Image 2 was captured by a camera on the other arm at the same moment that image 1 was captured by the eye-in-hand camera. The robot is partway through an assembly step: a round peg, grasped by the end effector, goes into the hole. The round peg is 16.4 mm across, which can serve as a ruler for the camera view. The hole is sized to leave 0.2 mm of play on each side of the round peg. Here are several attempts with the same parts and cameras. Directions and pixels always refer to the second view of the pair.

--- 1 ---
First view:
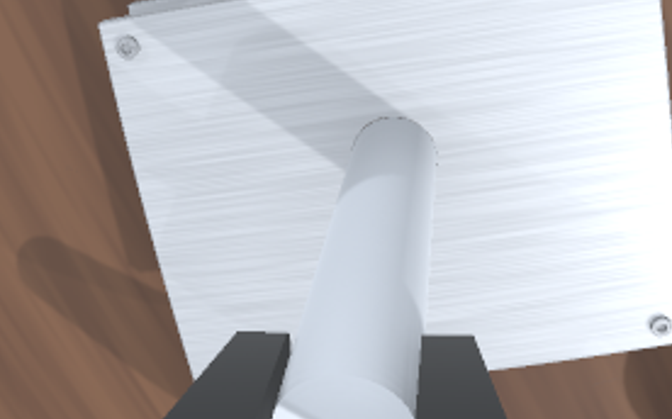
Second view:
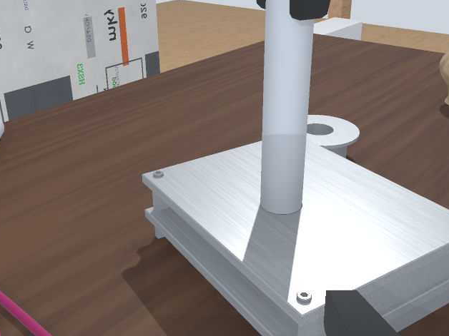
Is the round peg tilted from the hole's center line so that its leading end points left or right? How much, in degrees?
0°

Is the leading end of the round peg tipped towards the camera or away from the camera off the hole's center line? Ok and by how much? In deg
0°

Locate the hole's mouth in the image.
(281, 203)

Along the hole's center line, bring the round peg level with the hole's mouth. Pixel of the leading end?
(281, 203)

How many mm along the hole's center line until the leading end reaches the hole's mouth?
0.1 mm

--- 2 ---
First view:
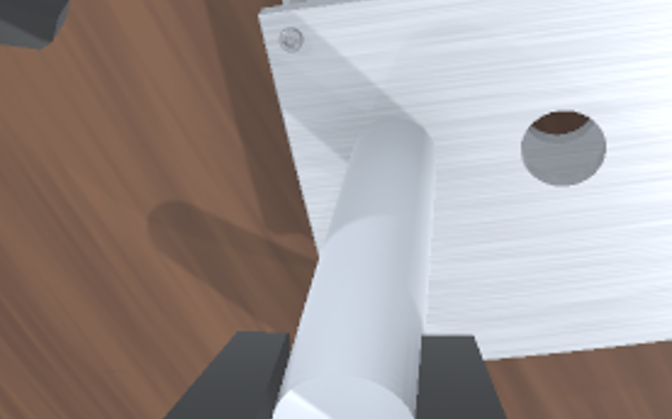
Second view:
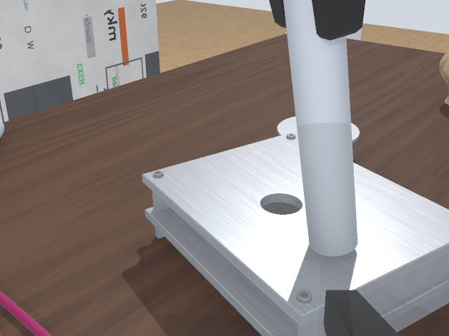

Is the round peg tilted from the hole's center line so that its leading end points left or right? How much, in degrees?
right, 8°

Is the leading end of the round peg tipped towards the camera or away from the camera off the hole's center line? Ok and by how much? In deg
away, 3°

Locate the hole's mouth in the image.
(281, 203)

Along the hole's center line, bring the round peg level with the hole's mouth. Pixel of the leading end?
(332, 246)

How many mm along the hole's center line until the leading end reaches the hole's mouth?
2.0 mm

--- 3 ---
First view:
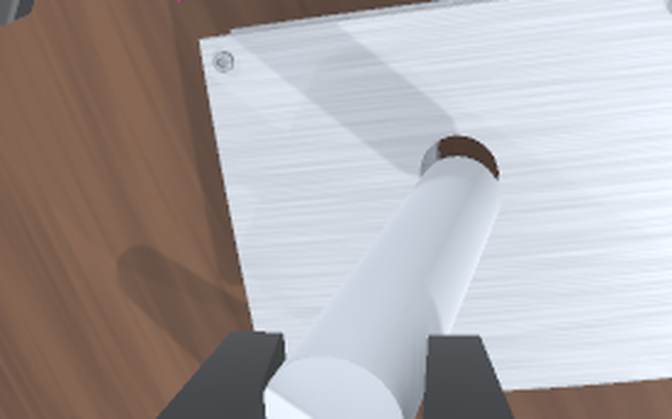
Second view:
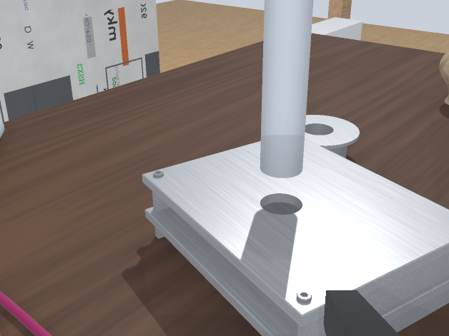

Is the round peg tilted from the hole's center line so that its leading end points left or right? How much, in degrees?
0°

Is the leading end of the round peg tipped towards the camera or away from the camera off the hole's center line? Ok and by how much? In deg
0°

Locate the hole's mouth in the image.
(281, 203)

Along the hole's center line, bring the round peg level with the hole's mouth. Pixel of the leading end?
(279, 200)

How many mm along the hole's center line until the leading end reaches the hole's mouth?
14.6 mm

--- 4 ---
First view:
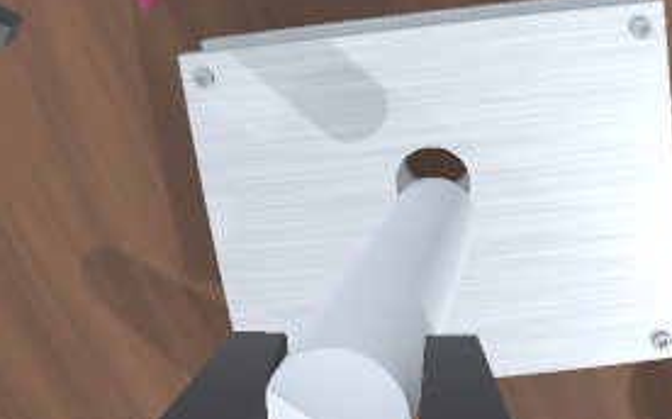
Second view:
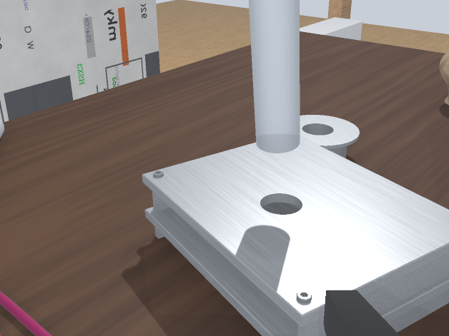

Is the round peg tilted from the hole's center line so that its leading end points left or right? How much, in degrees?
right, 3°

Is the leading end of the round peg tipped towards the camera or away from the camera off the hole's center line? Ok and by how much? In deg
away, 7°

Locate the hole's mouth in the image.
(281, 203)

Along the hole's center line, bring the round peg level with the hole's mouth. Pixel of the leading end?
(275, 202)

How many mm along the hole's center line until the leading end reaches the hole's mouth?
26.5 mm

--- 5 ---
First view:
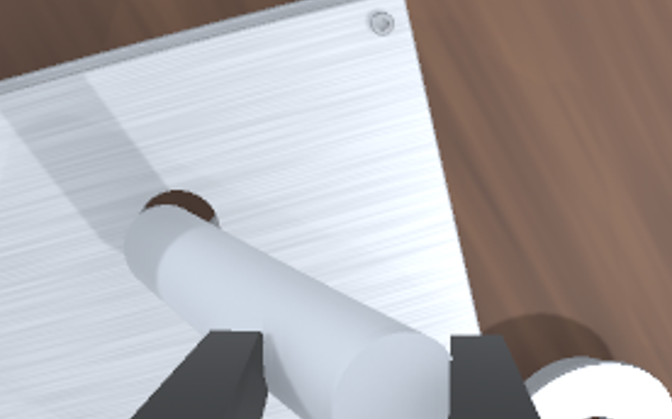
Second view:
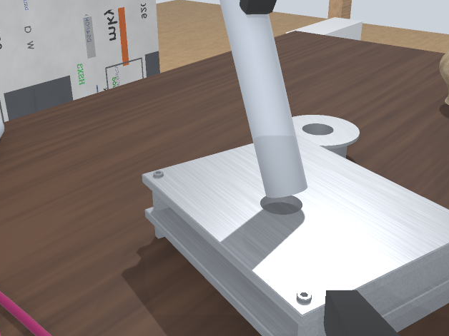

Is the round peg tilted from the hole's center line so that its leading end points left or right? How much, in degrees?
right, 15°

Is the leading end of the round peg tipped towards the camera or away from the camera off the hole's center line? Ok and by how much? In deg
towards, 15°

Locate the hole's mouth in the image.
(281, 203)

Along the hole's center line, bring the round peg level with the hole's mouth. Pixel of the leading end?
(285, 206)

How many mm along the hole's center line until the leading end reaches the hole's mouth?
6.8 mm
